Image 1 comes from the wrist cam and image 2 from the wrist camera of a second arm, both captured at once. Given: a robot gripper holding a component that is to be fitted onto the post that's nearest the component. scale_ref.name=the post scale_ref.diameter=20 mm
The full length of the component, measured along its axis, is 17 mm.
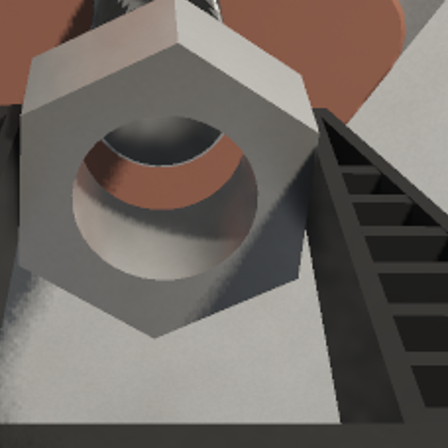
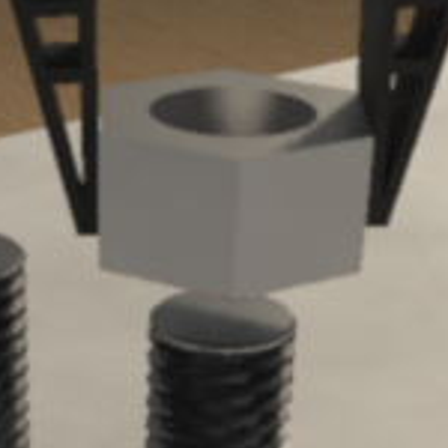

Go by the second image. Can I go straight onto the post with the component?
Yes. It's lined up and straight, so slide it straight on.
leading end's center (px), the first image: (162, 136)
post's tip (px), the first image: (161, 103)
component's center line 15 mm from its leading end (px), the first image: (165, 192)
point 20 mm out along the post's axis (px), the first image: (164, 171)
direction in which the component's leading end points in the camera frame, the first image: [-0.05, -0.49, 0.87]
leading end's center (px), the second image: (226, 244)
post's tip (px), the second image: (222, 314)
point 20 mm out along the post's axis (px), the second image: (229, 163)
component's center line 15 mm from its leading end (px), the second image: (232, 127)
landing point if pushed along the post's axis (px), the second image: (222, 315)
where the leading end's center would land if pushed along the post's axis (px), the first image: (161, 104)
